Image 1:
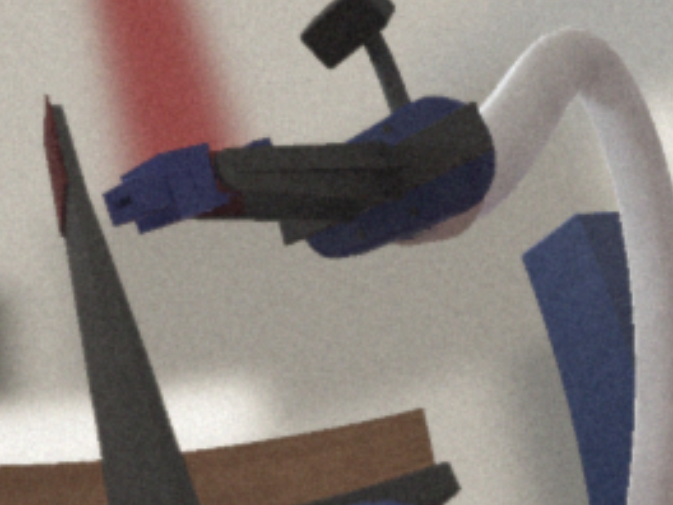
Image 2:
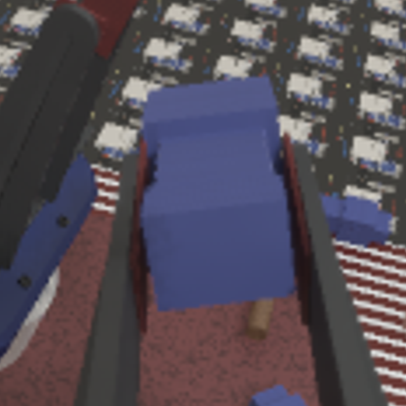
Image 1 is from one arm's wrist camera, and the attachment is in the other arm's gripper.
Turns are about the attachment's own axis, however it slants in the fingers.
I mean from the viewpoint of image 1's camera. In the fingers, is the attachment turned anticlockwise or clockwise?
Clockwise
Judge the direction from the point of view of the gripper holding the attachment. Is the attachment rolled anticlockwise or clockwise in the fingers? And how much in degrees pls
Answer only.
Anticlockwise, 5°
